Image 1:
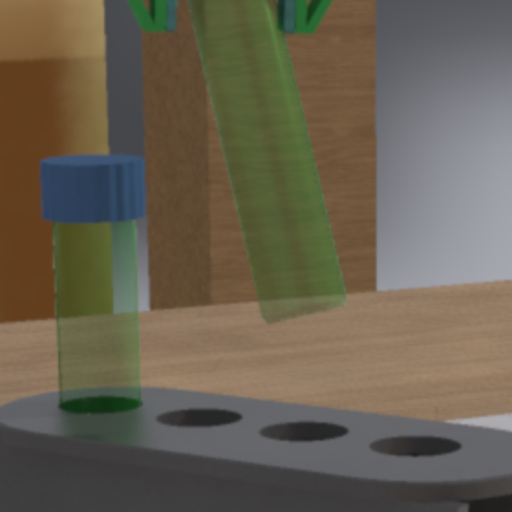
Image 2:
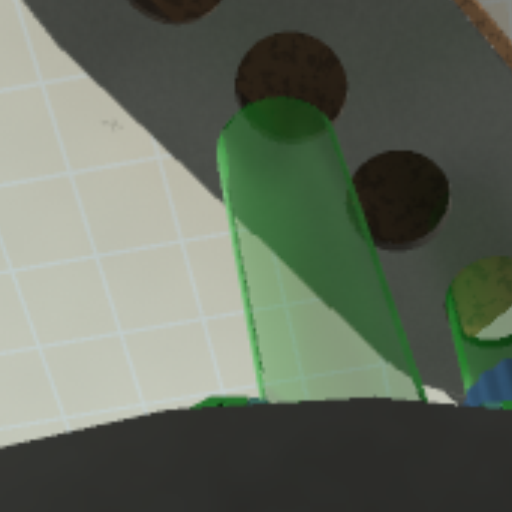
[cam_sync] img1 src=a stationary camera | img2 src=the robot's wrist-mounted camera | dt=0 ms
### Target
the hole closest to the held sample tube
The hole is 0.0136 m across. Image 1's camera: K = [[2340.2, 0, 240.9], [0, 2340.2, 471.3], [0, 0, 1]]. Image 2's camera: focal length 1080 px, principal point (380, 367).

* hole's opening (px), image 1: (303, 431)
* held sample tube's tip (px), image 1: (306, 314)
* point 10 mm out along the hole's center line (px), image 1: (303, 366)
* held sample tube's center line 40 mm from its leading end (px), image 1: (244, 54)
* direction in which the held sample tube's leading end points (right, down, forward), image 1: [0.23, 0.97, 0.04]
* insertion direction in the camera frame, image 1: [0.02, 0.97, 0.24]
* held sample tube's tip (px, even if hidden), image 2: (276, 147)
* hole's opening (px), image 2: (291, 89)
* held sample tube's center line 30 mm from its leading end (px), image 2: (322, 322)
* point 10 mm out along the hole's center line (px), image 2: (288, 110)
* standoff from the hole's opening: 17 mm
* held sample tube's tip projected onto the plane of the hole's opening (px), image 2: (283, 106)
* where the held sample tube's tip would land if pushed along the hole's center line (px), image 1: (307, 428)

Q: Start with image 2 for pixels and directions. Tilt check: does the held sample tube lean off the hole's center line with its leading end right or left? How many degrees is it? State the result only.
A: left, 9°

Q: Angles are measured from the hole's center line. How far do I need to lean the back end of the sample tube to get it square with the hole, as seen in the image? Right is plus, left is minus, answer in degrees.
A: -9°

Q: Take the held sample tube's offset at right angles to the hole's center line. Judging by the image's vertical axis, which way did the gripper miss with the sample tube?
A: Down

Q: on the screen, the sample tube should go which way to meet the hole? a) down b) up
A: b

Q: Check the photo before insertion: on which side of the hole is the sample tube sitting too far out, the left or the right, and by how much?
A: The left, 1 mm

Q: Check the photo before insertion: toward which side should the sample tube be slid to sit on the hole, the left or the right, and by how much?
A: The right, 1 mm

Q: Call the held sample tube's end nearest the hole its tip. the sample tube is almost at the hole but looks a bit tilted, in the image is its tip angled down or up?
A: its tip is angled up.

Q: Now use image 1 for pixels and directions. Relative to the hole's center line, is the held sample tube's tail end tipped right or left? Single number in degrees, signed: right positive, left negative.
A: -13

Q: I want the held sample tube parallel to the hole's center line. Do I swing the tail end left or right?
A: right
